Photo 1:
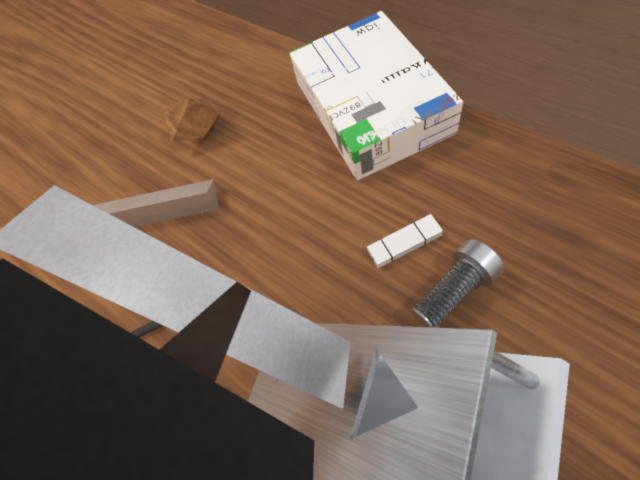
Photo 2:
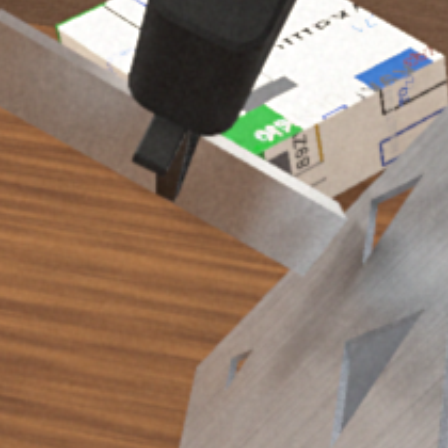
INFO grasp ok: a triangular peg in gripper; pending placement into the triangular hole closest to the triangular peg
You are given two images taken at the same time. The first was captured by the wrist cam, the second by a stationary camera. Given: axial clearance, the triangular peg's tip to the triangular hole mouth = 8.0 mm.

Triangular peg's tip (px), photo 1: [334, 380]
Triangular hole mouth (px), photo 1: [379, 396]
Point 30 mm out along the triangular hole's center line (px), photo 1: [306, 366]
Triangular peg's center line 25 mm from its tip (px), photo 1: [275, 352]
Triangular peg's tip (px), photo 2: [329, 232]
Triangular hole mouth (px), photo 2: [385, 213]
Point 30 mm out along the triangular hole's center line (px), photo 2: [300, 157]
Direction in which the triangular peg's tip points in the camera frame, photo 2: [0.81, 0.46, 0.35]
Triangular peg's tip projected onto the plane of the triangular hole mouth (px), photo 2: [351, 247]
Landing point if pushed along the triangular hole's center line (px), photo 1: [351, 387]
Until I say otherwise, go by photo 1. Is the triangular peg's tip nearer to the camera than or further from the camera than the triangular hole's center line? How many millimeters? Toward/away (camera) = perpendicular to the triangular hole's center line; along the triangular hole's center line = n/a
17 mm further
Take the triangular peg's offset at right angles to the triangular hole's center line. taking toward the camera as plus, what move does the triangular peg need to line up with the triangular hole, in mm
+17 mm
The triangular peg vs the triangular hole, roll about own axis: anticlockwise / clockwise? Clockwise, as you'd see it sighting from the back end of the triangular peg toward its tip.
Clockwise
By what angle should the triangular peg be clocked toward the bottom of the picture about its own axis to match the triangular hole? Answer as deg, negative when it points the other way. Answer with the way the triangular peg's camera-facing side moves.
-32
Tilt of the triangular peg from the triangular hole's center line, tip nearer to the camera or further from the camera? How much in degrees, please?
6° nearer
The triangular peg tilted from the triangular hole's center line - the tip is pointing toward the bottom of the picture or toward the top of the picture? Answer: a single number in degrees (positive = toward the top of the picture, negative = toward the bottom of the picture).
-3
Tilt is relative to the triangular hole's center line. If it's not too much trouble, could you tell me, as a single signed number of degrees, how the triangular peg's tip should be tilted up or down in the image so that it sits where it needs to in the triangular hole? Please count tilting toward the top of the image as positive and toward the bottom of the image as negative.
+3°
